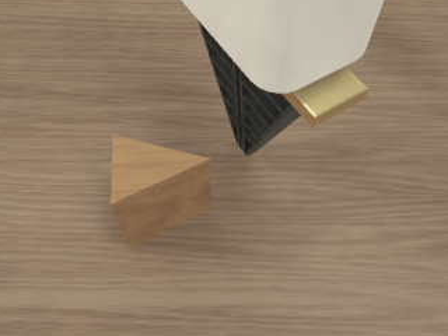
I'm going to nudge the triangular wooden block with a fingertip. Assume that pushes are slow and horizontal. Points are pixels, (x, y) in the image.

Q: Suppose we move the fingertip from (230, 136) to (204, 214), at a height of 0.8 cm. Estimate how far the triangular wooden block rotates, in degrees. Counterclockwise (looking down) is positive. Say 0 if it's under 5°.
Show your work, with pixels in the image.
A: In the image, it goes mostly down.
The center of mass is at (150, 190). Projected to the push's height, it's at (154, 204).
The push's line passes right of the center of mass.
Pushing down, right of the center of mass, turns it clockwise.
Answer: -30
